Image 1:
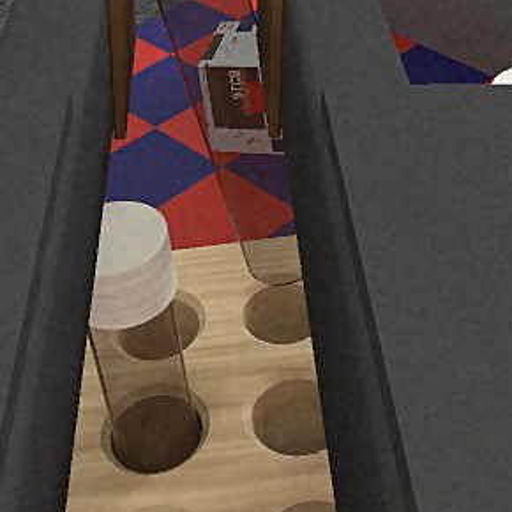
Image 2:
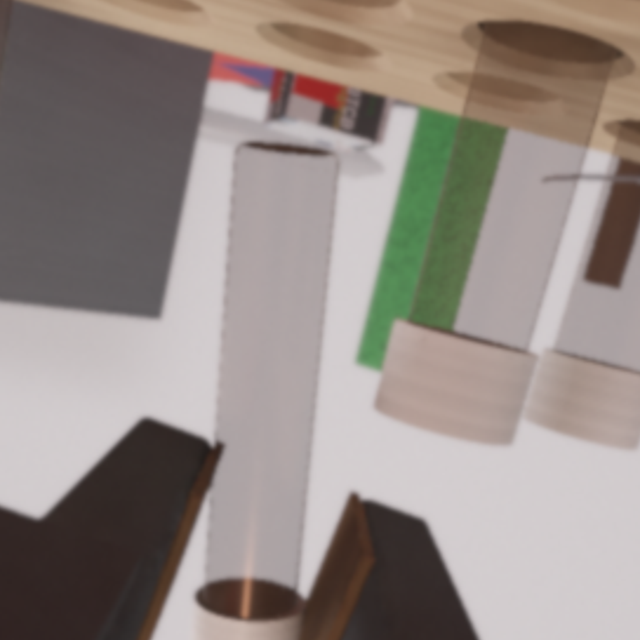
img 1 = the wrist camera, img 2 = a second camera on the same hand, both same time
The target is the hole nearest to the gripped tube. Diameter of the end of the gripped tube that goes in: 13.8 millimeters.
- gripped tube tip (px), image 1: (286, 260)
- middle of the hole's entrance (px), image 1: (283, 307)
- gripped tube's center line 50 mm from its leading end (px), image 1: (209, 18)
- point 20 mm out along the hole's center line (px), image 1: (271, 222)
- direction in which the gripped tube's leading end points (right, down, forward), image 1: [0.27, 0.86, 0.44]
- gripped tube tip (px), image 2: (287, 149)
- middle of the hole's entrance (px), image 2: (324, 48)
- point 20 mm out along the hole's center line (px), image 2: (289, 205)
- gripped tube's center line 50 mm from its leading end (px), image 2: (257, 516)
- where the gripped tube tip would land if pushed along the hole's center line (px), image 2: (312, 40)
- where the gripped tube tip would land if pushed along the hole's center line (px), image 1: (293, 316)

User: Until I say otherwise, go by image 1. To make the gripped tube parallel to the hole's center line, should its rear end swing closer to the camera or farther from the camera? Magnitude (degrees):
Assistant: closer, 1°

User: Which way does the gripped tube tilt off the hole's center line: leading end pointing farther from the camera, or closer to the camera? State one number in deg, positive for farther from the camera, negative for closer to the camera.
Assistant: -1

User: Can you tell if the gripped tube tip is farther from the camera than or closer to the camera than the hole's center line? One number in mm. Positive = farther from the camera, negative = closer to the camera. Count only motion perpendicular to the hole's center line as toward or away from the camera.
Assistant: -2.6

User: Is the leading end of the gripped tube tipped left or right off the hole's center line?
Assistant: right

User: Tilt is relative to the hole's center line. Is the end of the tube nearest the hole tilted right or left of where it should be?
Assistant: right

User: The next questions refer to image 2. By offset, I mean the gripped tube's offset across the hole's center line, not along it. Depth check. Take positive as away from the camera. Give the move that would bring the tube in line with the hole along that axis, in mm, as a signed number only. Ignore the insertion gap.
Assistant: +2.5
